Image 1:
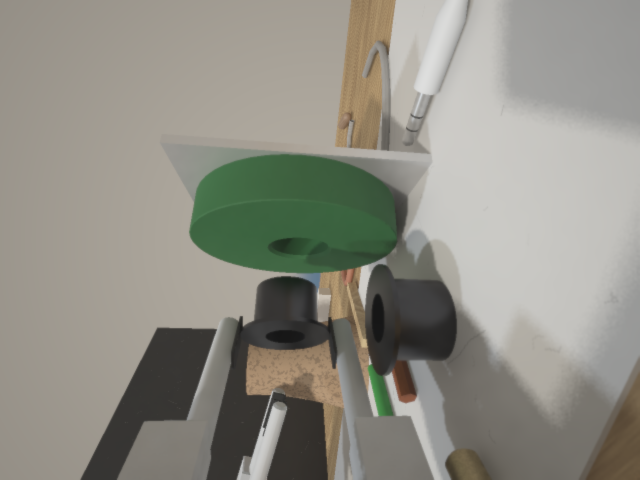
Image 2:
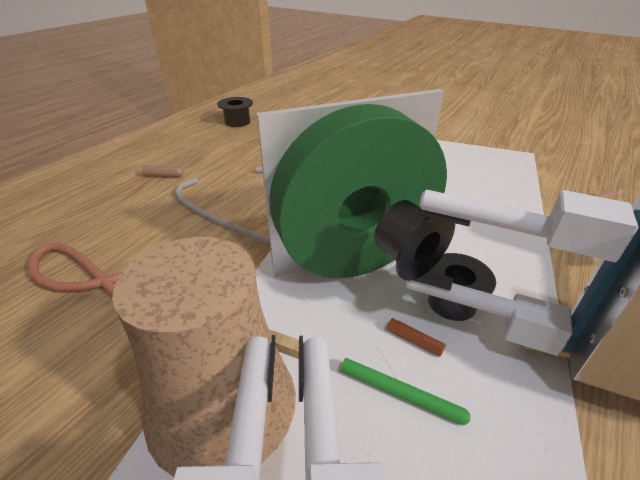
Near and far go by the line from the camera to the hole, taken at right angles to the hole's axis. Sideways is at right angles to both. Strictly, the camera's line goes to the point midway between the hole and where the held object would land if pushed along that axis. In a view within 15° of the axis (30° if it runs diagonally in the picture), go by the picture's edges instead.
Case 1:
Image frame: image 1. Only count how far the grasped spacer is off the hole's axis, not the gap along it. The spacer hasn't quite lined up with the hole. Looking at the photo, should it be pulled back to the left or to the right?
It should be pulled back to the right.
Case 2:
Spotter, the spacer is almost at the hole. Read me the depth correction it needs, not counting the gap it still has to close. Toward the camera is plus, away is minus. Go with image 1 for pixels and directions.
-7 mm
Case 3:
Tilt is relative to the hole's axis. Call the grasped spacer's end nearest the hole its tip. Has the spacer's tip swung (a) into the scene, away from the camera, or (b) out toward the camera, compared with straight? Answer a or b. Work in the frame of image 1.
a
